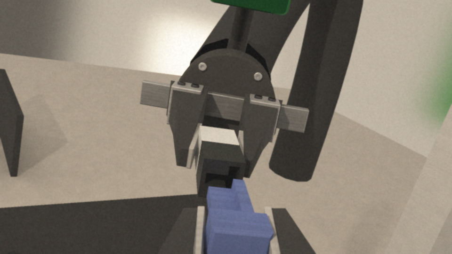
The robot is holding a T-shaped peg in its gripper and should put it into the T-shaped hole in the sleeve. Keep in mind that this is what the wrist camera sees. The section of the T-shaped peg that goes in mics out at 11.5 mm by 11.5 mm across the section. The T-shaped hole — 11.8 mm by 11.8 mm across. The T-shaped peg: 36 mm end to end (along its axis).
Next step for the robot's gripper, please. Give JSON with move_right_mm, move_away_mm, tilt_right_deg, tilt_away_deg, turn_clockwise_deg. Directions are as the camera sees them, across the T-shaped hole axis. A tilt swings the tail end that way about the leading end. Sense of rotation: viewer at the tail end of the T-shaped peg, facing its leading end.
{"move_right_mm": 0.0, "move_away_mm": -0.1, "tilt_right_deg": 0, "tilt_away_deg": 0, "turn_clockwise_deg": 0}
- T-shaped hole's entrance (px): [221, 180]
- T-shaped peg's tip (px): [224, 193]
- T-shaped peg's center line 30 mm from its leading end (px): [235, 246]
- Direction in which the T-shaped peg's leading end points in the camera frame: [-0.10, -0.32, 0.94]
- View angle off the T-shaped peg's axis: 28.4°
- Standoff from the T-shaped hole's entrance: 10.2 mm
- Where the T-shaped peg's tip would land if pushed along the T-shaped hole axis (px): [221, 180]
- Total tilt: 0.1°
